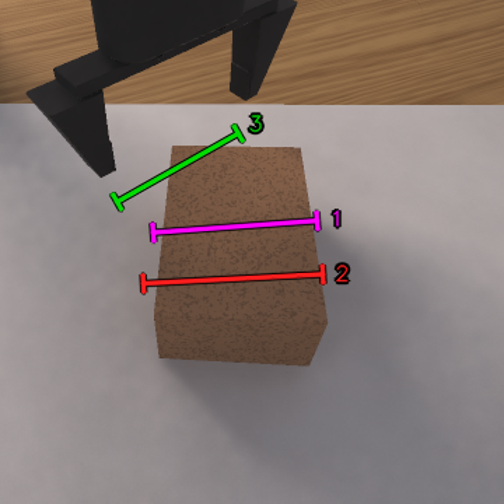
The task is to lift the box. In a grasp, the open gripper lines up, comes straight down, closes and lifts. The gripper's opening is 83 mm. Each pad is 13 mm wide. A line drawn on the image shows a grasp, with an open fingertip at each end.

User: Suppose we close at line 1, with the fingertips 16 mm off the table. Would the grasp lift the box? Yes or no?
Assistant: Yes
